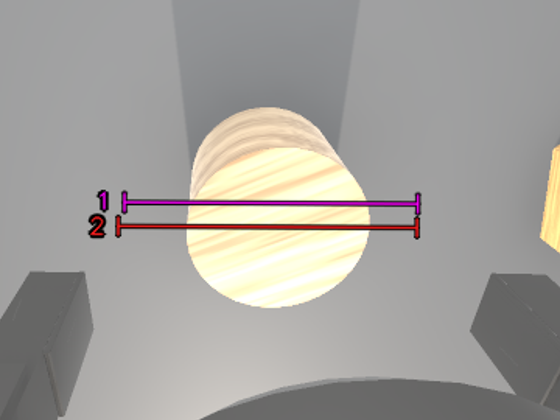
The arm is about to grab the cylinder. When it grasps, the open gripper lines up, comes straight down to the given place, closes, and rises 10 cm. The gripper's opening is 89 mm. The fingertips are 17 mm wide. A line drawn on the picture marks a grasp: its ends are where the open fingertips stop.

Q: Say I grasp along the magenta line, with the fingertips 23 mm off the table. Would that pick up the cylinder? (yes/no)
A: yes
